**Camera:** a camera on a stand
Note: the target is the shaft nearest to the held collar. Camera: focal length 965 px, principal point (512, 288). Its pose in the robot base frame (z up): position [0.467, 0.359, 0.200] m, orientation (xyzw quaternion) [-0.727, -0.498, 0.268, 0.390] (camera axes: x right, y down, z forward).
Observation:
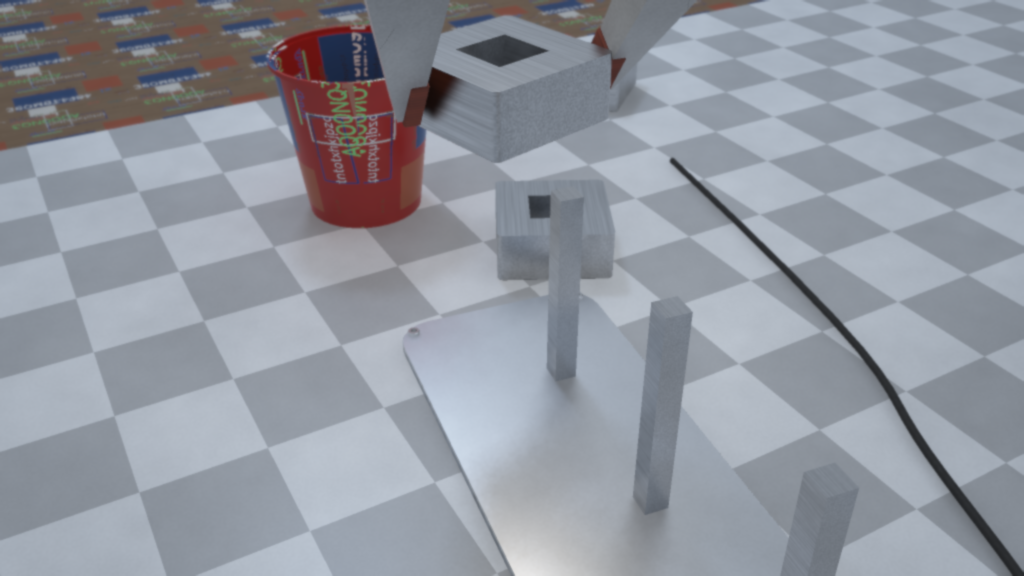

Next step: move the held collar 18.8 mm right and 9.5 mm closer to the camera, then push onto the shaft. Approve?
No. Roll the held collar 21.2° clockwise, as seen from its rear end. Then make that move, and guide it straight on.

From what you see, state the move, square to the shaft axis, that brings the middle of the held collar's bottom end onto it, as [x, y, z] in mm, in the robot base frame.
[16.0, 13.7, 0.0]

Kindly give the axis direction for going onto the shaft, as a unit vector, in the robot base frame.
[0.00, 0.00, -1.00]

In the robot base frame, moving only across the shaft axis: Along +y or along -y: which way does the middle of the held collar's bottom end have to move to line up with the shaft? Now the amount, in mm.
13.7 mm +y

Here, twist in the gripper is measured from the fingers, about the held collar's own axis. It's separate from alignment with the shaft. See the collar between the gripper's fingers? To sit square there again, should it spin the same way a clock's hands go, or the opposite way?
It should spin the same way as a clock's hands, by 21.2°.

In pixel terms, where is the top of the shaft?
(567, 193)

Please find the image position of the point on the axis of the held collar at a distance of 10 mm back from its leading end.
(502, 83)

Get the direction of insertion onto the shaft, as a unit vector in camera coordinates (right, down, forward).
[0.00, 0.83, 0.55]

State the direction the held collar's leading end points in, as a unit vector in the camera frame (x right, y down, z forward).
[0.00, 0.83, 0.55]

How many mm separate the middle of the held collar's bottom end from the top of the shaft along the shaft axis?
19.5 mm

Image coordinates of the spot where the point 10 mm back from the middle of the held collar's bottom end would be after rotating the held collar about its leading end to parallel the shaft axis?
(502, 83)
